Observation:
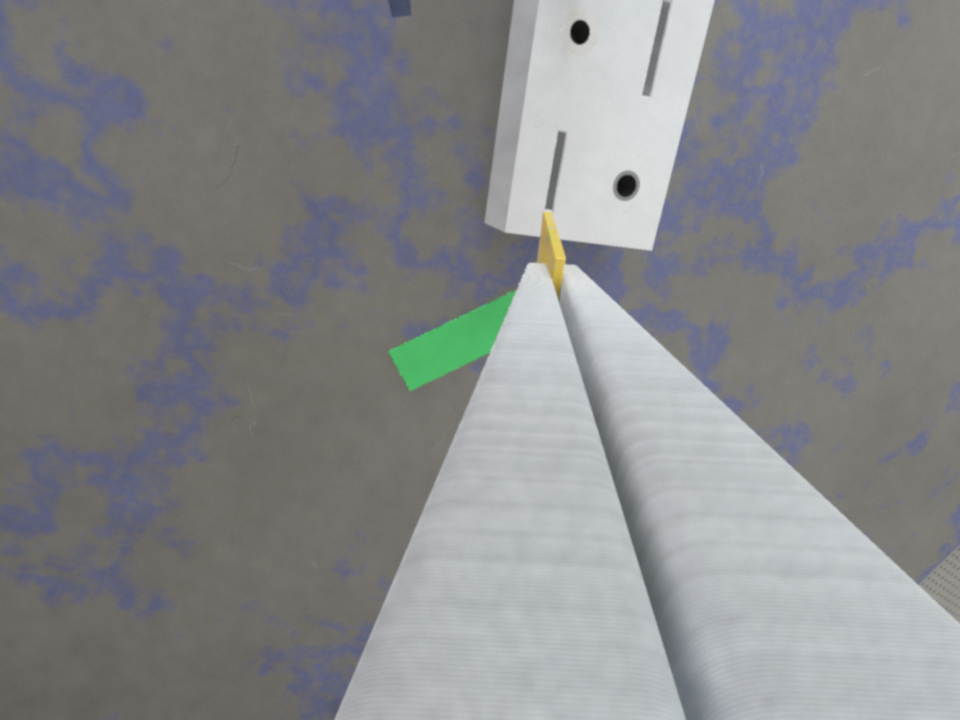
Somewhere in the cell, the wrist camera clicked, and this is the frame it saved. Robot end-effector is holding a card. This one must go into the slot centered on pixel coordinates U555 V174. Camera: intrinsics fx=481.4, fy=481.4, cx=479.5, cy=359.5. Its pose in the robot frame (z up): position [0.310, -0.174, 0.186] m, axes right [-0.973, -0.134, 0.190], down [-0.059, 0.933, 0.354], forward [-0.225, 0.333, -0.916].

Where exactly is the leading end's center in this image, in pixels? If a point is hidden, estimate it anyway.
(541, 252)
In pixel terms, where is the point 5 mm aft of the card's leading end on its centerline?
(543, 260)
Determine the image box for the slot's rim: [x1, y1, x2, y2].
[544, 131, 566, 216]
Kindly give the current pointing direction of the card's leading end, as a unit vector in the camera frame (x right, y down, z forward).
[0.03, -0.57, 0.82]
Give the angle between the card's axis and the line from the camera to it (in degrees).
23°
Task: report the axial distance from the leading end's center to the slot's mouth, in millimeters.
24.9 mm
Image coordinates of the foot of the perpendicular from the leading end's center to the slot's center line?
(586, 175)
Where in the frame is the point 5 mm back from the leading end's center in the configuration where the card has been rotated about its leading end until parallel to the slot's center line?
(547, 255)
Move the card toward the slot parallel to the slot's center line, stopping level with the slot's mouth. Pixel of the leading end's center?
(518, 241)
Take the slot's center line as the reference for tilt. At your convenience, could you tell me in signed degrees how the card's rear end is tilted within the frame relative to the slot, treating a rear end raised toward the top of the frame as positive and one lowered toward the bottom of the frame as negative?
-16°
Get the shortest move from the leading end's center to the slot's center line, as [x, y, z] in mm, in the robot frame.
[-8.5, -21.4, 0.0]
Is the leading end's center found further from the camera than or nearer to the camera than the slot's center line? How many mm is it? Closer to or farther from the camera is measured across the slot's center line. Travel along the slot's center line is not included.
nearer, 6.9 mm
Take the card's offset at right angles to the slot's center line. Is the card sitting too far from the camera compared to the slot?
No
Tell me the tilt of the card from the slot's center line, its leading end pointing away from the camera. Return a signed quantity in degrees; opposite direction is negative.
9
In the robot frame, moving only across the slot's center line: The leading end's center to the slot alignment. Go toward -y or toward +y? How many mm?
-y, 21.4 mm
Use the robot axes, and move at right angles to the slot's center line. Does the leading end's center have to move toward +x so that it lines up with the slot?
no
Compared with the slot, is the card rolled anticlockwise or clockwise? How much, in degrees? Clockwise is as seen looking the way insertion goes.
anticlockwise, 7°
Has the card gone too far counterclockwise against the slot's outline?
Yes
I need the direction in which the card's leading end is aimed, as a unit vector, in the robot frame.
[-0.18, -0.26, -0.95]
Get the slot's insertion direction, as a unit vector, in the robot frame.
[0.00, 0.00, -1.00]
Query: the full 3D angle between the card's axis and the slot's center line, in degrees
19°
